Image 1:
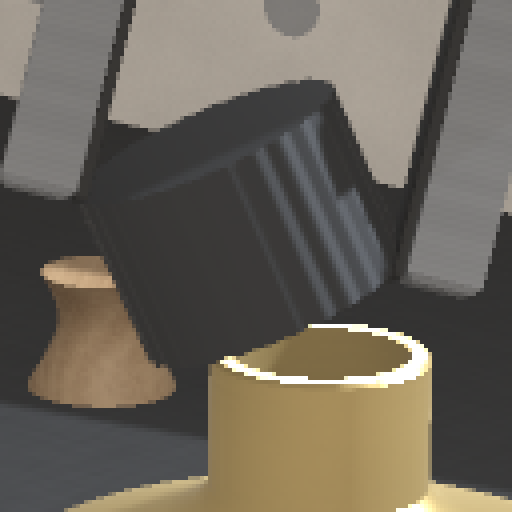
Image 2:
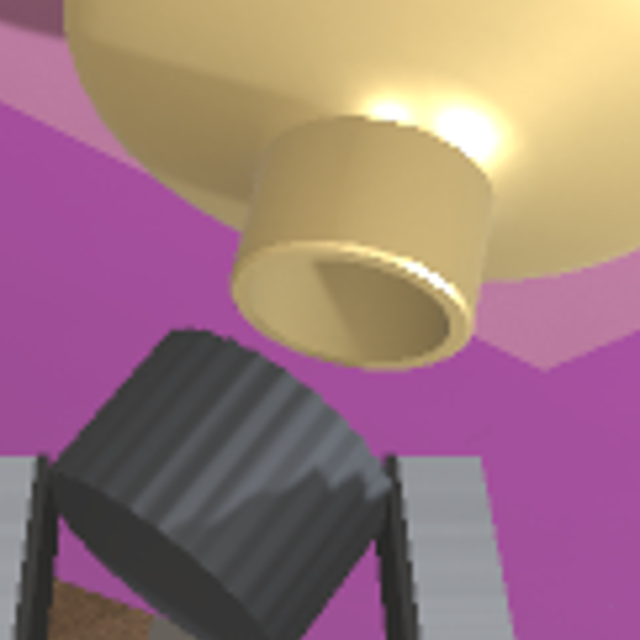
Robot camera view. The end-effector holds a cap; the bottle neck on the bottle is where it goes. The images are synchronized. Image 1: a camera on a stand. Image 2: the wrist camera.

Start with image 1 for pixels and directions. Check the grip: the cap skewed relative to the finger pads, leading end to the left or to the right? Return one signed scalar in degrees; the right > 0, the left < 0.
37.3

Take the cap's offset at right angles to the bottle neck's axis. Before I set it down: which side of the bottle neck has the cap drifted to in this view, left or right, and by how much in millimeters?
Left, 4.1 millimeters

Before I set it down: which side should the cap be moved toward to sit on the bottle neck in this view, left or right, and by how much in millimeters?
Right, 4.1 millimeters

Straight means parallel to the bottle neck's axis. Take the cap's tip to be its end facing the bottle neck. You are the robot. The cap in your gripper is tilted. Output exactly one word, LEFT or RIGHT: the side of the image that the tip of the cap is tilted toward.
RIGHT

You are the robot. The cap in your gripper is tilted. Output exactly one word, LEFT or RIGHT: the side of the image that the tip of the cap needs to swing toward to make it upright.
LEFT

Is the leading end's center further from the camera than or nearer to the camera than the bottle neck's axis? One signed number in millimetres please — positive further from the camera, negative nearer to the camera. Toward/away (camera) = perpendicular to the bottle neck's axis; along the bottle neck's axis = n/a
-9.6

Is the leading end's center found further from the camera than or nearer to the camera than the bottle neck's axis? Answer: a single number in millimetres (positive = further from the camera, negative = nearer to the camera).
-9.6
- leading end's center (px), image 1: x=275, y=303
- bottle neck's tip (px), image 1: x=321, y=352
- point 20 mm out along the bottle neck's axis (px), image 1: x=326, y=140
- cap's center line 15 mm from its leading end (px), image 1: x=209, y=153
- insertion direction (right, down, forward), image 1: [0.01, 0.96, 0.29]
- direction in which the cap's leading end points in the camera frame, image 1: [0.42, 0.88, 0.22]
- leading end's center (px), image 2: x=274, y=428
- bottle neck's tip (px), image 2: x=348, y=313
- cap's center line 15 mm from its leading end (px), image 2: x=166, y=562
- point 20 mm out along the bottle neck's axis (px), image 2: x=299, y=540
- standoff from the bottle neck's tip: 7.3 mm
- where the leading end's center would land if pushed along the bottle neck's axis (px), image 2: x=292, y=354
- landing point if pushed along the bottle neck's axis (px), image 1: x=274, y=382
